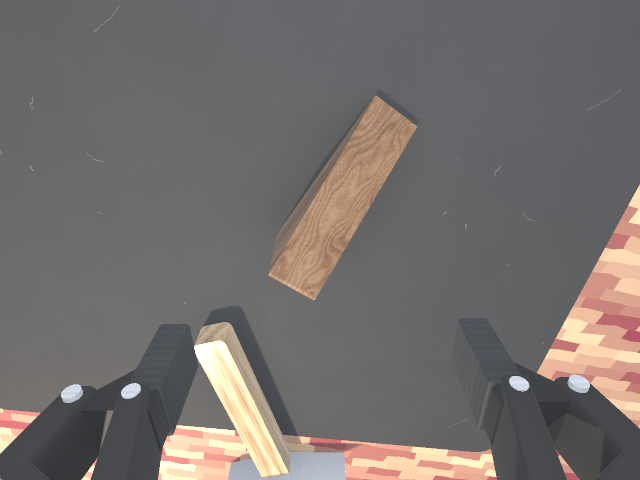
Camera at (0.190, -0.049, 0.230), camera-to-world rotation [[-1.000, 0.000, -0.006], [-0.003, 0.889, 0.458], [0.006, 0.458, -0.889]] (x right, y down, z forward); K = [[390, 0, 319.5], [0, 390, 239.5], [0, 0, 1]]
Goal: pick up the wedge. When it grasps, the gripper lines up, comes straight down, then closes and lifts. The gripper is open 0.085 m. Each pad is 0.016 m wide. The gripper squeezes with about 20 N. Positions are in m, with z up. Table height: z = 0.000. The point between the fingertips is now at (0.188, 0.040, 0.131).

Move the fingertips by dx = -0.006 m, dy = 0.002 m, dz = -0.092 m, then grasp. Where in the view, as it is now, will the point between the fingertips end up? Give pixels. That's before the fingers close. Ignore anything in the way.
(332, 227)

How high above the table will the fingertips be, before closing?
0.039 m

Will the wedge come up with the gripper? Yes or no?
No

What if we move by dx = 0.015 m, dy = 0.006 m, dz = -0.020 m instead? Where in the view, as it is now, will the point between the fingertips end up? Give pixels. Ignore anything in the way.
(282, 320)

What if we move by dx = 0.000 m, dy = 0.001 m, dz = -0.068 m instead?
(321, 248)

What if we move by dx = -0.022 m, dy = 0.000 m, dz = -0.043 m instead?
(373, 273)
